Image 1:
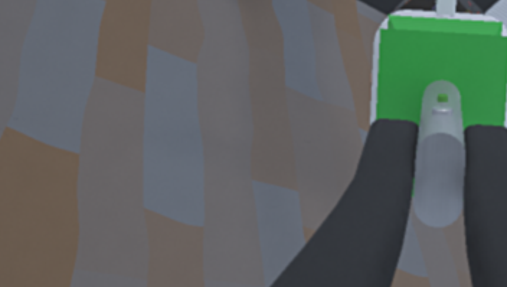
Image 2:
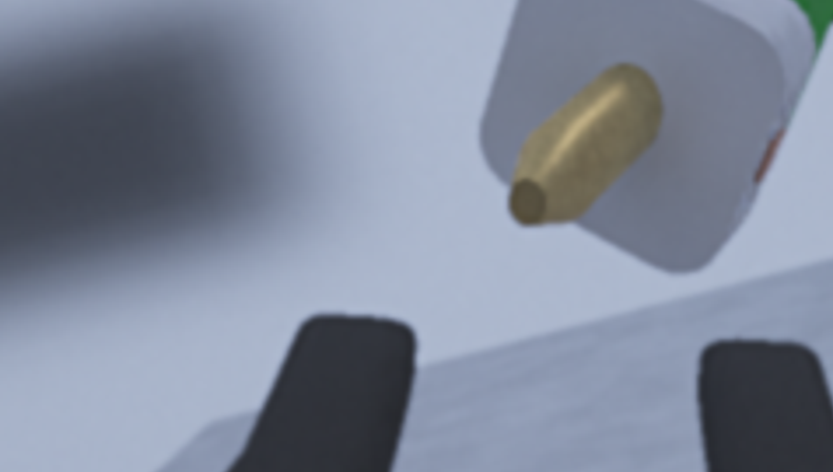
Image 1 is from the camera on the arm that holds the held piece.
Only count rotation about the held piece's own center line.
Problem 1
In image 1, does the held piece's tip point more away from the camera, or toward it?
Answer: Away
